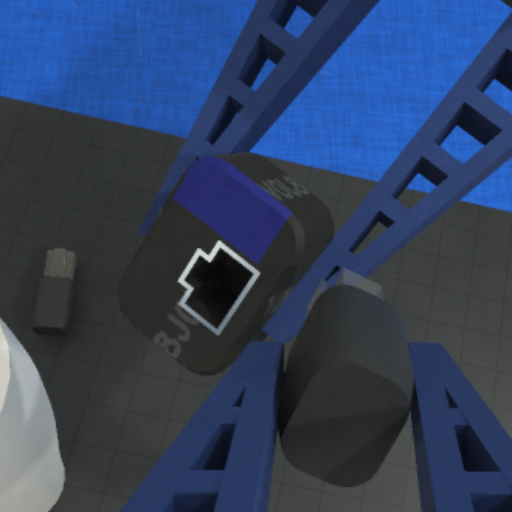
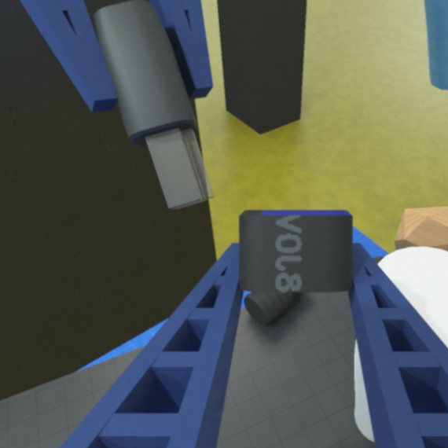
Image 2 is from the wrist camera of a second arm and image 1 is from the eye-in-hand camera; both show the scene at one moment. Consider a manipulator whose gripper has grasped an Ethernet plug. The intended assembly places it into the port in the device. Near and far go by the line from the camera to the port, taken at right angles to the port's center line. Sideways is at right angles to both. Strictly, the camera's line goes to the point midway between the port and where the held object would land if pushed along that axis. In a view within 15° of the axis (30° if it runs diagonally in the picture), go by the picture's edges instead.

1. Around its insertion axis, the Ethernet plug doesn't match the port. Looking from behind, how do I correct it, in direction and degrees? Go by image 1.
Clockwise by 8°
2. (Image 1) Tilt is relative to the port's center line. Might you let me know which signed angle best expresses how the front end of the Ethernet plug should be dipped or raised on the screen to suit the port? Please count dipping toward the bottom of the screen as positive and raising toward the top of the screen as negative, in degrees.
+14°
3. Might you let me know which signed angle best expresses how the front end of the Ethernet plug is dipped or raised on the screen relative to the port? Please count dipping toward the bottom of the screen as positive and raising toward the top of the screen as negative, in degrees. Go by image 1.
-14°
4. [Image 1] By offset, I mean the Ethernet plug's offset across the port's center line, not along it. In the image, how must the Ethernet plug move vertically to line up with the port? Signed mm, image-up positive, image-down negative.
+13.1 mm
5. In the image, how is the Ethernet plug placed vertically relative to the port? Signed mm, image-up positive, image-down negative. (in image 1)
-13.1 mm
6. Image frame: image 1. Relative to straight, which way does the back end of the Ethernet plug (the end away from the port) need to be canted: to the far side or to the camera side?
Far side
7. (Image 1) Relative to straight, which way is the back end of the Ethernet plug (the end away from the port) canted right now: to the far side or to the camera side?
Camera side
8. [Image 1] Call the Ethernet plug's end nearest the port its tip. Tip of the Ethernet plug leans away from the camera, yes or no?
Yes
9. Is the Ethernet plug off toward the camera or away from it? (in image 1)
toward
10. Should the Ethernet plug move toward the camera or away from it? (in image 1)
away
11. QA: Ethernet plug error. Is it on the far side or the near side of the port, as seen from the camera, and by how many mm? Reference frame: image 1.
Near side, 18.2 mm
